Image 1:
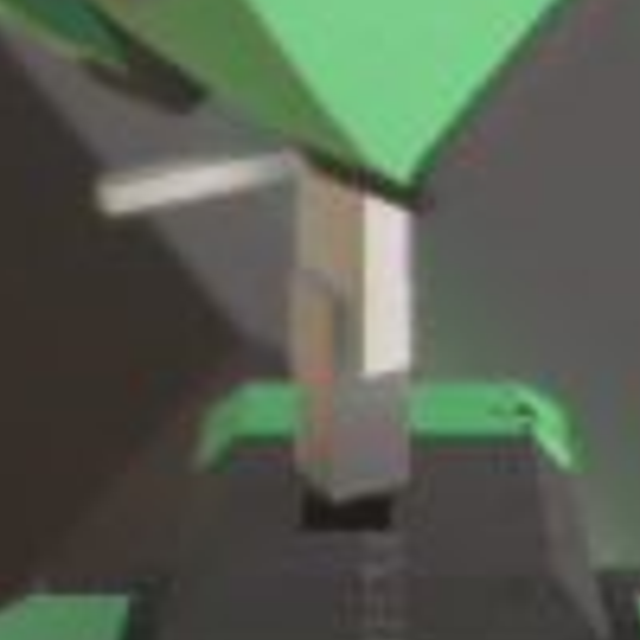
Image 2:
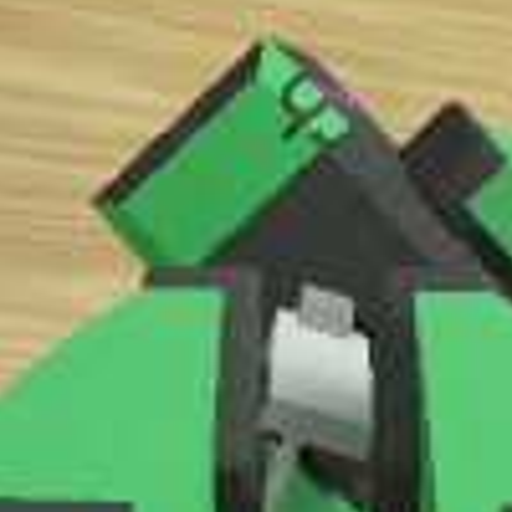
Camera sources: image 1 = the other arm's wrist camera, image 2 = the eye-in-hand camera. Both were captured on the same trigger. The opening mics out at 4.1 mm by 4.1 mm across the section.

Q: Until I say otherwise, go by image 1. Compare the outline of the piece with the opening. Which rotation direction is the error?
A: Counterclockwise
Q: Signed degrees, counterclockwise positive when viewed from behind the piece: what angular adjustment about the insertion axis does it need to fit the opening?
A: -27
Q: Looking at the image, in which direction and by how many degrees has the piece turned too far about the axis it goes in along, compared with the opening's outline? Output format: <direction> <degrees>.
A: counterclockwise 27
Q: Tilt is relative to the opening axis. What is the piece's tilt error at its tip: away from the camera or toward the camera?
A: The tip is off by 11° away from the camera.
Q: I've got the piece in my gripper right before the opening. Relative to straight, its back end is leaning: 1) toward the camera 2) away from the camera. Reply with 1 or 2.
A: 1
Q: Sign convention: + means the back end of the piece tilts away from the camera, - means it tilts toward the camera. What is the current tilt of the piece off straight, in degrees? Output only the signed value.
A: -11
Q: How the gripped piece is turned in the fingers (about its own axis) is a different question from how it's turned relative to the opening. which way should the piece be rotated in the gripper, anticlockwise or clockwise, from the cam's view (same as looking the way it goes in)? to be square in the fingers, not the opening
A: anticlockwise
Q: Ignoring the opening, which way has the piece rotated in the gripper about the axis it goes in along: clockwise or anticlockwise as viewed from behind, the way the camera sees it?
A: clockwise
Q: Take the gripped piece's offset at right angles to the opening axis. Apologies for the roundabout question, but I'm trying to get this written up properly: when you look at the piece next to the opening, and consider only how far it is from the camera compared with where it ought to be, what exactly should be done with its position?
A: Move it closer to the camera
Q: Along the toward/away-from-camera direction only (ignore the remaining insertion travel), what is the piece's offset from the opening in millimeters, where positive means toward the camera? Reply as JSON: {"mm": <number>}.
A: {"mm": -2}
